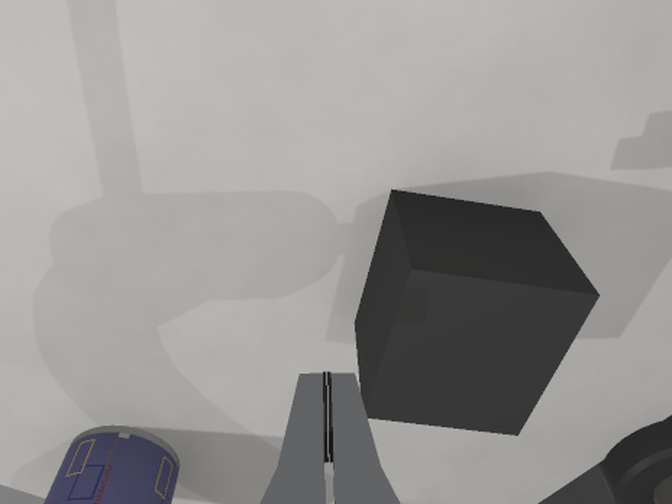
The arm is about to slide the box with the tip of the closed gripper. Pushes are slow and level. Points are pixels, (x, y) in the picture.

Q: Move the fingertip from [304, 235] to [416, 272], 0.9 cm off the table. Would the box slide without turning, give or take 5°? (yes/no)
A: yes
